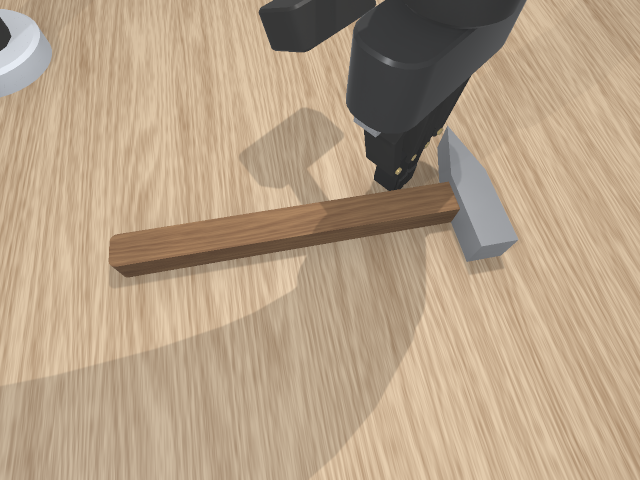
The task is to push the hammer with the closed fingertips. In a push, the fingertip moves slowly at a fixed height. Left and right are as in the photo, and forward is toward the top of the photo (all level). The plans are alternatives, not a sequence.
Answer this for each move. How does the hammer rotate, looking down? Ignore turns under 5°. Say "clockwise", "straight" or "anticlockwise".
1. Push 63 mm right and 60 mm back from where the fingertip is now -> anticlockwise
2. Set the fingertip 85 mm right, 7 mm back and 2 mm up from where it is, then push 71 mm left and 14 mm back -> anticlockwise
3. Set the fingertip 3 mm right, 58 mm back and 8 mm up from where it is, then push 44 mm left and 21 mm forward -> clockwise
